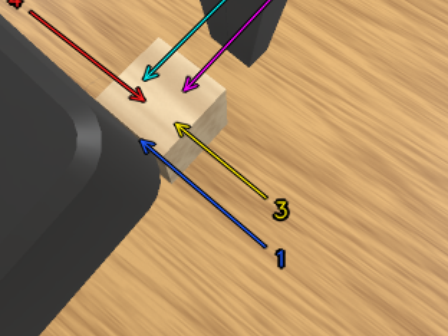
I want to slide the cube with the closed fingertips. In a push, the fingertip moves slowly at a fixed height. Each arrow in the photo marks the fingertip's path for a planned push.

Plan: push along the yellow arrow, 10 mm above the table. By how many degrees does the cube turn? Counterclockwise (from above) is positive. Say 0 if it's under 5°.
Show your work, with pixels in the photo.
The push goes from [265, 197] to [176, 124].
In the photo, it goes mostly left.
The center of mass is at [165, 112].
The push's line passes through the center of mass.
Pushing left, through the center of mass, slides it with almost no turn.
Answer: 0
